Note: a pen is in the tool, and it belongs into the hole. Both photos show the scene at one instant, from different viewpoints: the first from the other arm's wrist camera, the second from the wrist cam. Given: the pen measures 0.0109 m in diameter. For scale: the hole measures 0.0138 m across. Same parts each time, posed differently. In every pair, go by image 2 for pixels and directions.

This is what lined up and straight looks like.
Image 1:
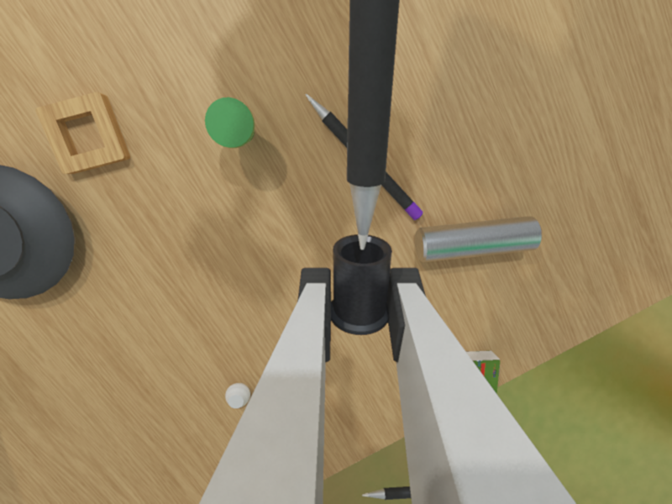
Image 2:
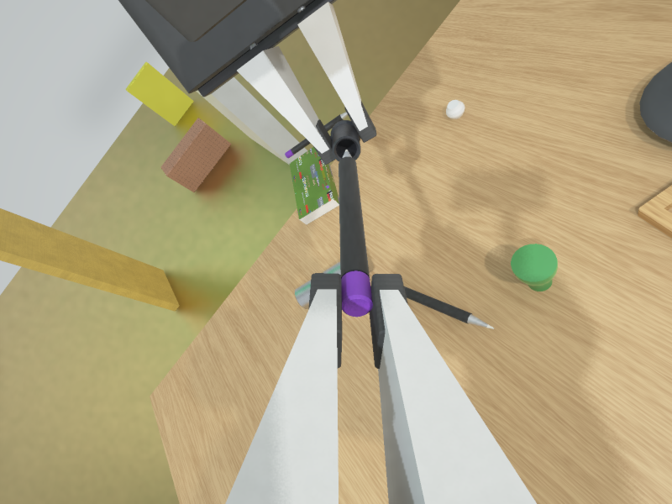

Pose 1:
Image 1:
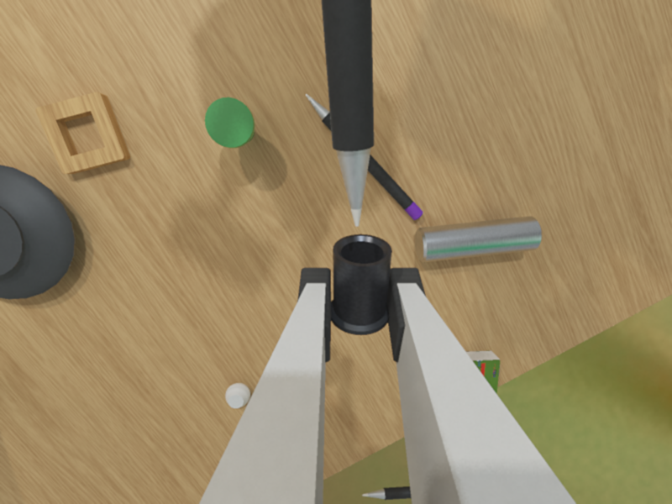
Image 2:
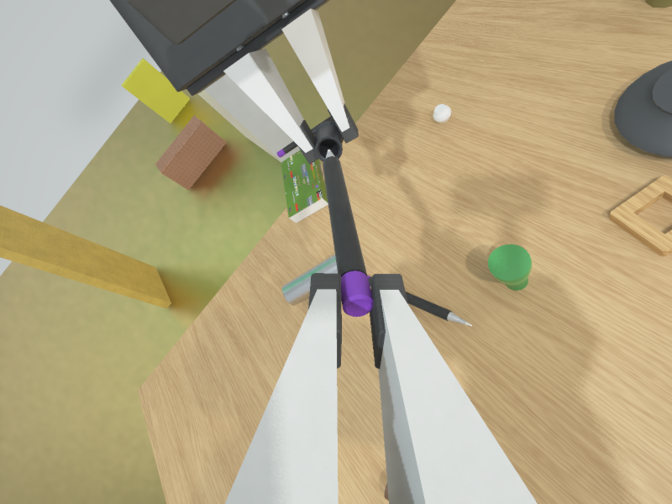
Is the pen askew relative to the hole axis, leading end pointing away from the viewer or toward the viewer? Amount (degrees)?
Toward, 0.1°

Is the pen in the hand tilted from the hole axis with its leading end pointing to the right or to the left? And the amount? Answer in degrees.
Left, 5.0°

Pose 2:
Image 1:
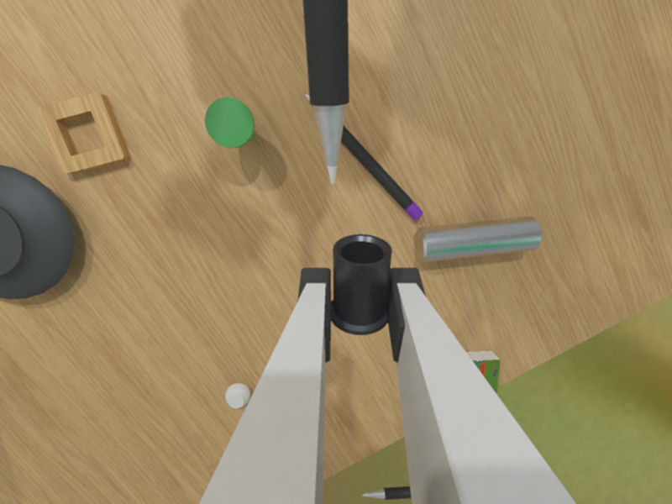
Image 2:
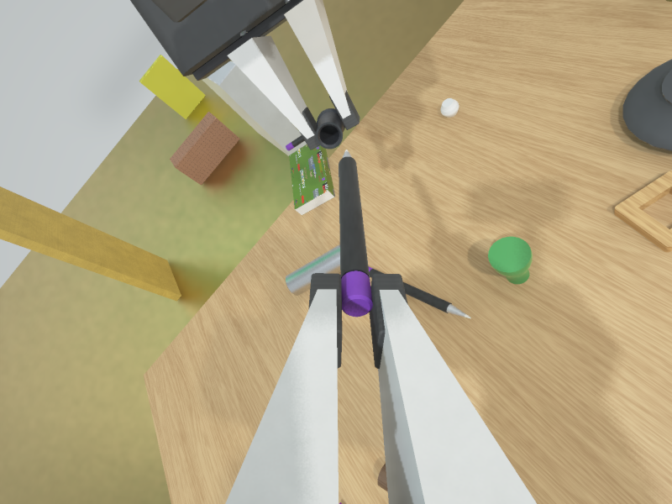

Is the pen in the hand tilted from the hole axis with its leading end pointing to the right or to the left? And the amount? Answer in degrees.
Left, 2.3°

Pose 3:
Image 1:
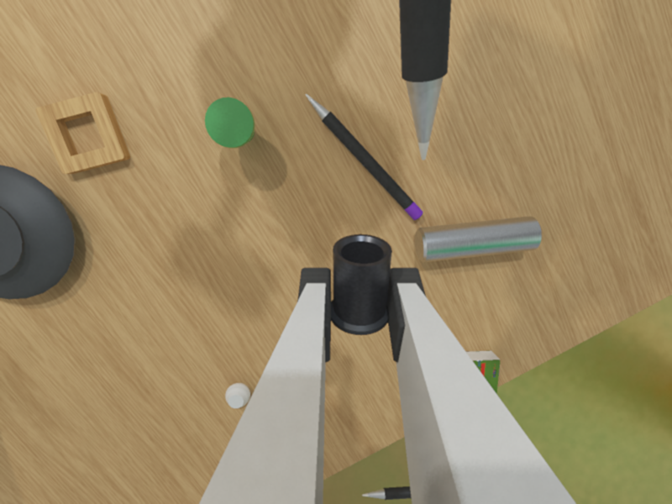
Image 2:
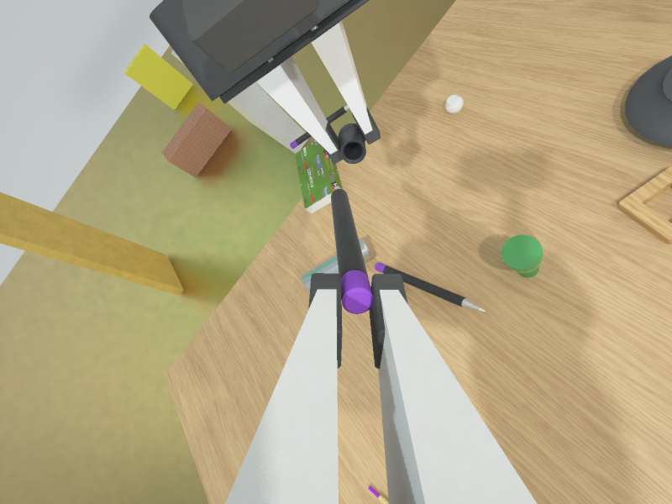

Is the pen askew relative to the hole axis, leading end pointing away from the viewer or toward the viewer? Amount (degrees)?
Away, 13.7°

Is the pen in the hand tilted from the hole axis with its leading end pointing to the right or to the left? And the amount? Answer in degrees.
Left, 3.4°
